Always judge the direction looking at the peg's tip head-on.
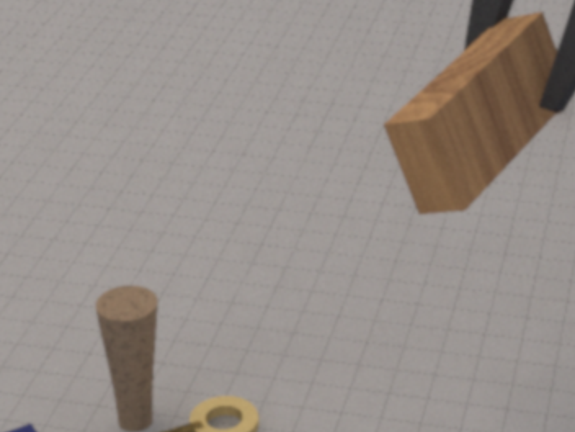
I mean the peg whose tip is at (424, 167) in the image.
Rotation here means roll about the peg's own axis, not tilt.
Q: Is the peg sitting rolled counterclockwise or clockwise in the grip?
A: counterclockwise
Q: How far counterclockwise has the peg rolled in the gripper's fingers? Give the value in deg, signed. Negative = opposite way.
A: 23
